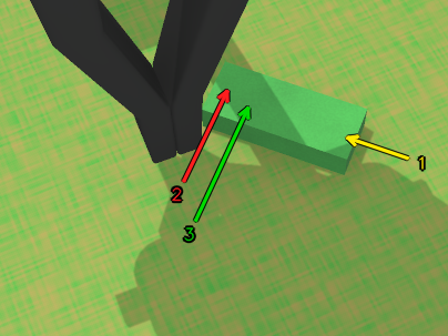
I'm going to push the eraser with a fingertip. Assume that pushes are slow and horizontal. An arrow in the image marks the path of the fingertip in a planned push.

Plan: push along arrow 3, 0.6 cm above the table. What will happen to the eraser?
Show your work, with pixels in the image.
The push goes from (195, 220) to (247, 108).
In the image, it goes mostly up.
The center of mass is at (284, 117).
The push's line passes left of the center of mass.
Pushing up, left of the center of mass, turns it clockwise.
Answer: It slides, and turns clockwise by about 35° (seen from above).
